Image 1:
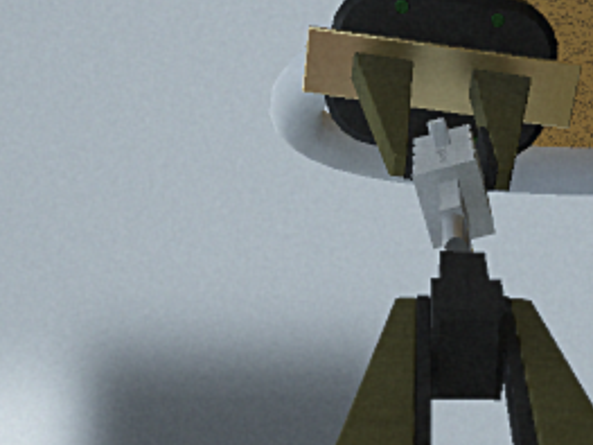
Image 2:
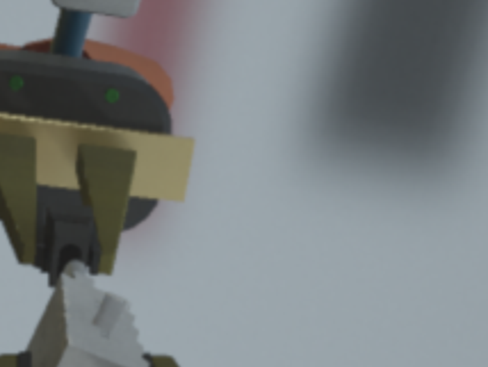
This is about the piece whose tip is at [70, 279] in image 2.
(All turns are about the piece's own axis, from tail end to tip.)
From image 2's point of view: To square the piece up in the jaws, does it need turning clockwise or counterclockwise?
Counterclockwise
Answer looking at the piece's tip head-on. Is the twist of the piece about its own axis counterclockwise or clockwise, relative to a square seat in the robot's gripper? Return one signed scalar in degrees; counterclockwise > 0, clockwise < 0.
24
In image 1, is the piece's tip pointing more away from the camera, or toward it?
Toward
